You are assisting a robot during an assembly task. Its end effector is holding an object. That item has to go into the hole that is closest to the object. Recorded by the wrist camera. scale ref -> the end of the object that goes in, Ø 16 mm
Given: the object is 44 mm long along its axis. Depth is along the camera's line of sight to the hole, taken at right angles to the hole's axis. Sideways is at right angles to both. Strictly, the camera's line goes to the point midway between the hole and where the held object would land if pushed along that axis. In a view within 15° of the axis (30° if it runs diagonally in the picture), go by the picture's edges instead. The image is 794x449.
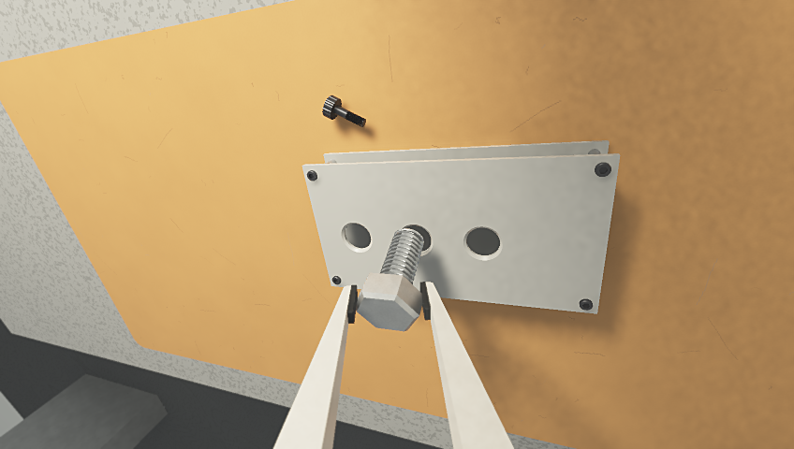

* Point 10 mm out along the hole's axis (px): (410, 249)
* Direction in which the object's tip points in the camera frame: [0.25, -0.67, 0.70]
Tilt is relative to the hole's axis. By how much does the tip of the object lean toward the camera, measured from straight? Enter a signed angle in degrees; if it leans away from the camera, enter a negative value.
13°
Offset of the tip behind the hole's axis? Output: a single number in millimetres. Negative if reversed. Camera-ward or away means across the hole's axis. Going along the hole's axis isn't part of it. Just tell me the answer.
-6
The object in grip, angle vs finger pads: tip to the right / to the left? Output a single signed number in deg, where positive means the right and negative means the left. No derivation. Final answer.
17
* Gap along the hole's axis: 11 mm
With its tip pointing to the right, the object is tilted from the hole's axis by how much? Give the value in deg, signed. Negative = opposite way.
-10
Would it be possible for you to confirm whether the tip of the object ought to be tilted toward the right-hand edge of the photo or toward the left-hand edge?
It ought to be tilted toward the right-hand edge.
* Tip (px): (408, 239)
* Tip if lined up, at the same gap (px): (409, 251)
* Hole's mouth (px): (415, 240)
